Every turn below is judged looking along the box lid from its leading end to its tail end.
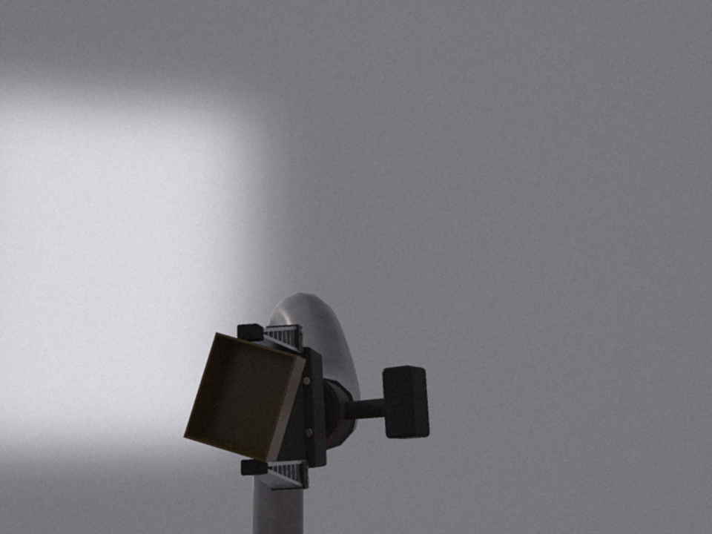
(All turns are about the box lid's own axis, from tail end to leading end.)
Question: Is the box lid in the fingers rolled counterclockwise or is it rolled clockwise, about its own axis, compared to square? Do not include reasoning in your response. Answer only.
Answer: clockwise
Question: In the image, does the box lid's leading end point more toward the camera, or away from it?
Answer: toward
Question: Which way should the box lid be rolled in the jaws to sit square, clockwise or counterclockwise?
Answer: counterclockwise
